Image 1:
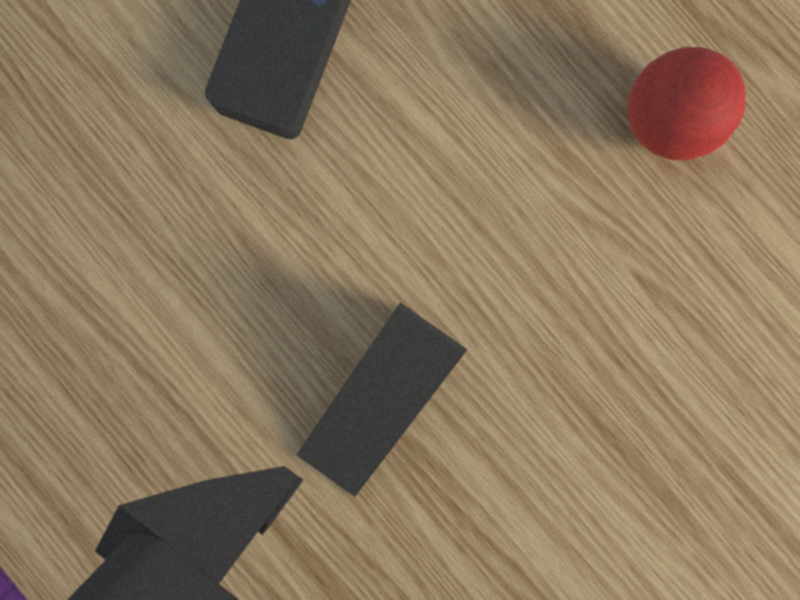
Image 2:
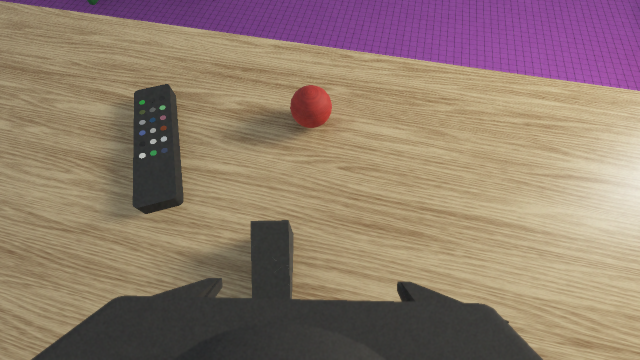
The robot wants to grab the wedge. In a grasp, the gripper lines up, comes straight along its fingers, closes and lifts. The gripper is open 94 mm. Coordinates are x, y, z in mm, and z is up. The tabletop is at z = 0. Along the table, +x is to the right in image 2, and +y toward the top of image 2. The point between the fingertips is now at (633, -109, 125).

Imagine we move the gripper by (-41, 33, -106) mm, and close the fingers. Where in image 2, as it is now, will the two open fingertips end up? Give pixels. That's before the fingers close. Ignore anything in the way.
(221, 260) and (323, 262)

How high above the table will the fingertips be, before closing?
18 mm

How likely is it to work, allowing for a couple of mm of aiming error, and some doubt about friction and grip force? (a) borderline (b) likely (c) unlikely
b
